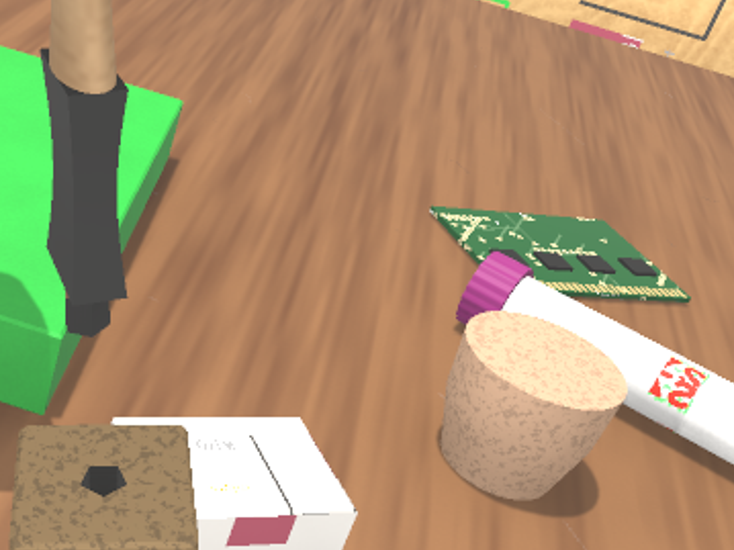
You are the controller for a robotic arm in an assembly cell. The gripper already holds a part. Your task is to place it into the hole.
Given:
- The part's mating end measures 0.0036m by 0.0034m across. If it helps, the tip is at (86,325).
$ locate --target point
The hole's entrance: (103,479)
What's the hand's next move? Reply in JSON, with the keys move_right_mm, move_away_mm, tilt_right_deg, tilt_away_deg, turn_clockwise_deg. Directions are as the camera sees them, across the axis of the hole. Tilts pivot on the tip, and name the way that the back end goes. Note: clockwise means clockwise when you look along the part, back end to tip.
{"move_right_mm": 1.3, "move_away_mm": 1.7, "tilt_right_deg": 0, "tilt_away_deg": 0, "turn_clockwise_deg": 15}
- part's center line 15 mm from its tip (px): (83,155)
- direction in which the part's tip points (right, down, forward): [0.00, 0.86, 0.51]
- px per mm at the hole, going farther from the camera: 7.7
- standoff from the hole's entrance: 17.8 mm
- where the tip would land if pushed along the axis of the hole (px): (88,493)
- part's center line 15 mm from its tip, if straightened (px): (83,155)
